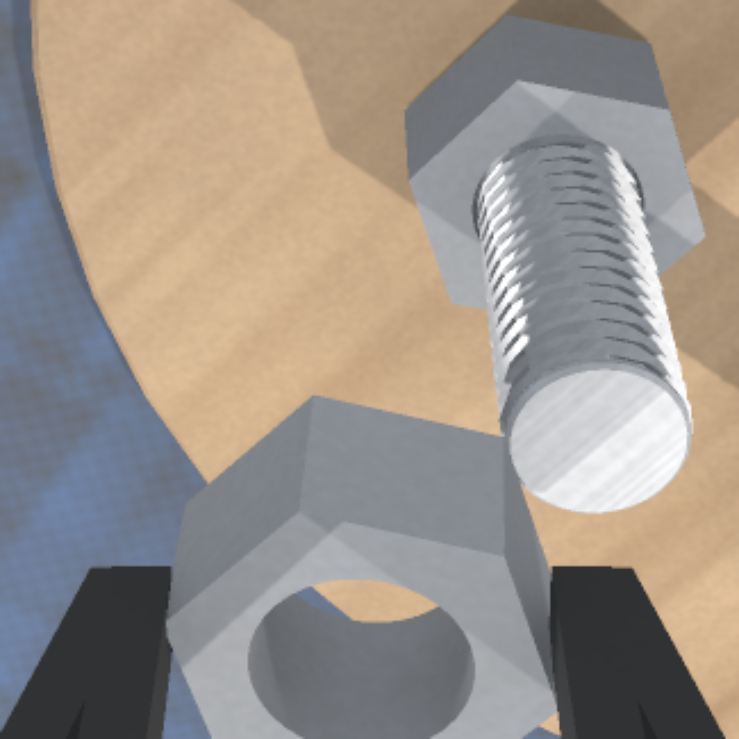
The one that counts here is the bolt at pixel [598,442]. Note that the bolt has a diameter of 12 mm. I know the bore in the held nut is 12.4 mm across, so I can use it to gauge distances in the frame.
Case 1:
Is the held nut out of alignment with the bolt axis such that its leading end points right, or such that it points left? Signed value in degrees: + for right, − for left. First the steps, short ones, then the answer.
Leading end at [371, 540]
10 mm back along its center line: [361, 665]
If it were straight, that would be at [374, 665]
The difference has a component of 13.1 px left
At about 18.32 px/mm, that's 13.1 / 18.32 = 0.7 mm
Its back end leans asin(0.7 / 10) = 4° that way, so its leading end points right
So: 4
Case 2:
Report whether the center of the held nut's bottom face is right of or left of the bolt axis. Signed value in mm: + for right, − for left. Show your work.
Leading end at [371, 540], bolt at [598, 442]
Gap along the axis ≈ 7.0 mm
Pushed straight on, it lands at [369, 463]
Its miss has a component of 230.4 px left
Scale that way ≈ 16.3 px/mm
Offset = 230.4 / 16.3 = 14.1 mm
So: -14.1
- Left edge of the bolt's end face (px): [505, 450]
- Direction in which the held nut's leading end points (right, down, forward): [0.06, -0.42, 0.90]
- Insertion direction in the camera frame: [-0.01, -0.42, 0.91]
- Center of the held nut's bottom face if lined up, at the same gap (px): [612, 518]
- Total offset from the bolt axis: 14.1 mm
